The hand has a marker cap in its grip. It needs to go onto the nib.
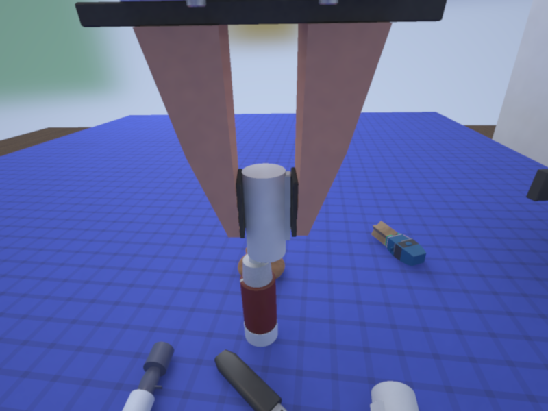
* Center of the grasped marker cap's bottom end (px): (266, 251)
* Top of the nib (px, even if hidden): (255, 246)
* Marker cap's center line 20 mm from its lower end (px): (265, 215)
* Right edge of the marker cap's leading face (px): (285, 250)
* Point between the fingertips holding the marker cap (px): (268, 228)

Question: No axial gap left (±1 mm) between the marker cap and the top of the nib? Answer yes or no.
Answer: Yes
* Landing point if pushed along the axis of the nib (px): (266, 252)

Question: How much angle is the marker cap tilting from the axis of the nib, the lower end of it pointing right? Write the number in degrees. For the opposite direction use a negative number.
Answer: -1

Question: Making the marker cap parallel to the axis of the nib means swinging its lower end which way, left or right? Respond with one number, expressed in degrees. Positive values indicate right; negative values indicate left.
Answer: 1

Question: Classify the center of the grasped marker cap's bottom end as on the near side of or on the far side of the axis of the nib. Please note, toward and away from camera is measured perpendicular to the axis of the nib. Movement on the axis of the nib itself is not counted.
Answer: Near side

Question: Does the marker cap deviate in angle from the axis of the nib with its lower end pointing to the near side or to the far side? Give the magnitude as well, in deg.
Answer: 0 deg
